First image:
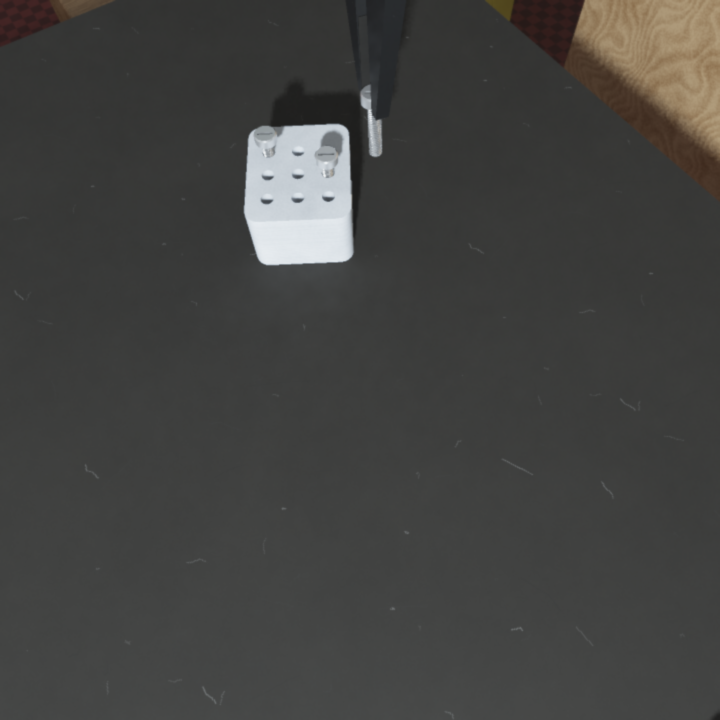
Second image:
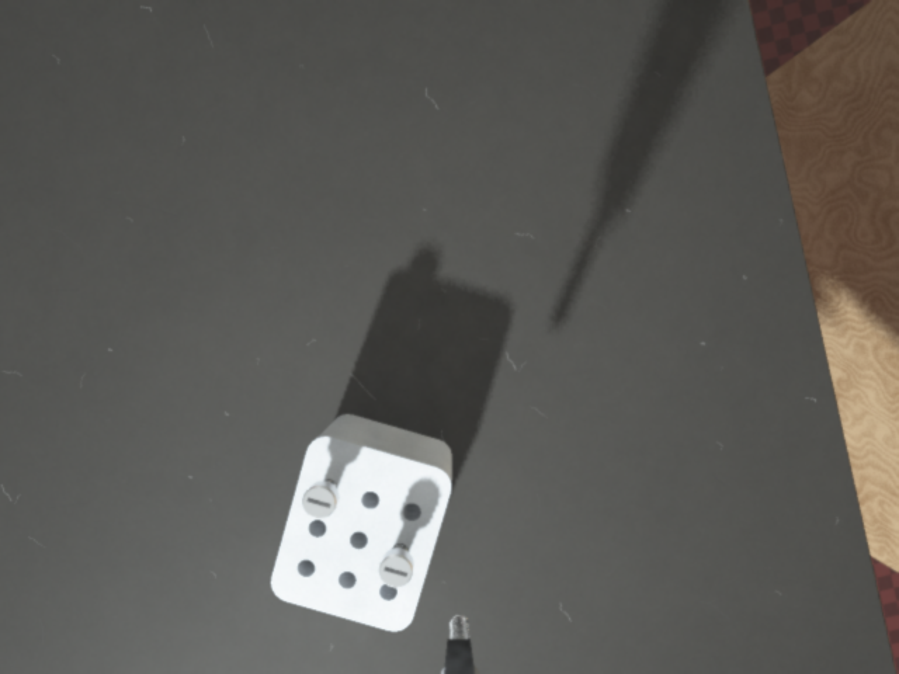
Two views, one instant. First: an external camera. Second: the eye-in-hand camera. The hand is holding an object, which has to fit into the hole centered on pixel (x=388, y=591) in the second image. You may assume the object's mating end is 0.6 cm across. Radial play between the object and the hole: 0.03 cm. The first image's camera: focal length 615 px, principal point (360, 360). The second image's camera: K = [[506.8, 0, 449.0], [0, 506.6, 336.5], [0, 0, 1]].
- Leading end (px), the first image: (375, 152)
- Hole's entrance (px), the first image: (328, 196)
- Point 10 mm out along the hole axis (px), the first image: (327, 182)
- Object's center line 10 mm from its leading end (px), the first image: (375, 135)
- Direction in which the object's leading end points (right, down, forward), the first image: [0.05, 0.49, 0.87]
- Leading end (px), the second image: (459, 623)
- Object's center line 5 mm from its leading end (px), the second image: (459, 632)
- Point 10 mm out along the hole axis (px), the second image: (384, 608)
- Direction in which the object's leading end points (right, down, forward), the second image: [0.01, 0.01, 1.00]
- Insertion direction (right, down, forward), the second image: [0.01, -0.07, 1.00]
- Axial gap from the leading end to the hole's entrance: 19.7 mm
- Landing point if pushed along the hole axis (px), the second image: (458, 588)
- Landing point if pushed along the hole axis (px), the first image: (375, 181)
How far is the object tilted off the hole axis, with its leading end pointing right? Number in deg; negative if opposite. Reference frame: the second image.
0
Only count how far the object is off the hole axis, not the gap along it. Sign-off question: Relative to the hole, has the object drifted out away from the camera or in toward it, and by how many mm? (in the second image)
In toward the camera, 4.0 mm
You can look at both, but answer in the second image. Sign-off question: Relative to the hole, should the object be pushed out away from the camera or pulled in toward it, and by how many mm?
Out away from the camera, 4.0 mm
